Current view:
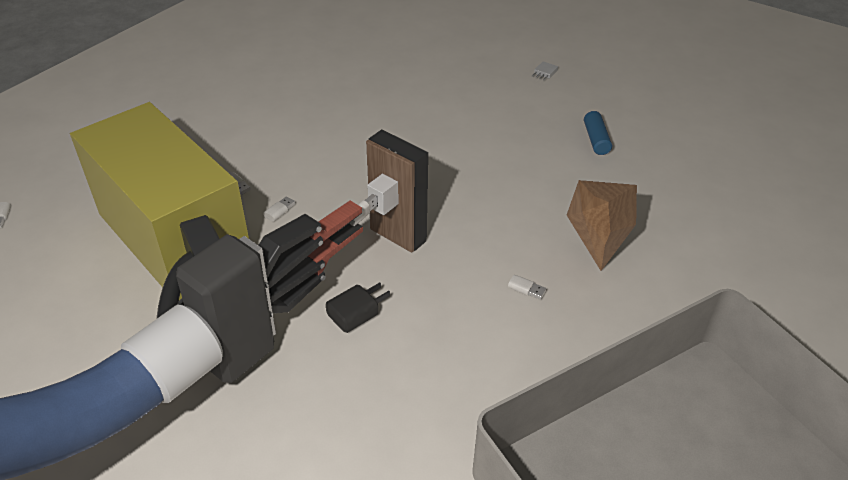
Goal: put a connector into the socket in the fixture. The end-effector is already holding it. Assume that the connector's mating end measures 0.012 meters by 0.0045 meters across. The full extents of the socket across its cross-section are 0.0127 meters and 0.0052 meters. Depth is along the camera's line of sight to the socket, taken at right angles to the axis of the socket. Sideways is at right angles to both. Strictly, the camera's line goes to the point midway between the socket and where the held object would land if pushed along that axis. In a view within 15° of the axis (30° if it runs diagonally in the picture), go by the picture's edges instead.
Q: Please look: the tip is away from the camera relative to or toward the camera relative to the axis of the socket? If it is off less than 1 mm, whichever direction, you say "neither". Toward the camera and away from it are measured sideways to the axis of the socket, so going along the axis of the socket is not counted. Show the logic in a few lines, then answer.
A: Tip at (375, 198), socket at (375, 200)
Gap along the axis ≈ 1.5 mm
Pushed straight in, it lands at (376, 198)
Its miss has a component of 2.0 px toward the camera
Scale that way ≈ 0.64 px/mm
Offset = 2.0 / 0.64 = 3.1 mm
=> Toward
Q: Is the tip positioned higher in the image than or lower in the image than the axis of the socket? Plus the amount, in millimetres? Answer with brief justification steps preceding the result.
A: Tip at (375, 198), socket at (375, 200)
Gap along the axis ≈ 1.5 mm
Pushed straight in, it lands at (376, 198)
Its miss has a component of 1.3 px up in the image
Scale that way ≈ 1.15 px/mm
Offset = 1.3 / 1.15 = 1.1 mm
=> Higher, 1.1 mm
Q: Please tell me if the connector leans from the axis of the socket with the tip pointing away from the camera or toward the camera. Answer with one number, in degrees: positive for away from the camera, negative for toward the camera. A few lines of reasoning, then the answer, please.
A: If it were straight, the connector would be seen about 56° from end-on
It's seen about 59° from end-on
Its back end leans 59 - 56 = 3° away from the camera, so its tip points toward the camera
=> -3
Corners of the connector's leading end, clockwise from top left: (372, 192), (376, 195), (377, 204), (373, 202)
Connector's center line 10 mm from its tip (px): (367, 205)
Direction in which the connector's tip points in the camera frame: [0.61, -0.59, 0.53]
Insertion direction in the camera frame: [0.62, -0.53, 0.57]
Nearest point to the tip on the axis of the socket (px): (374, 201)
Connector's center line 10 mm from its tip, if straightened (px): (367, 204)
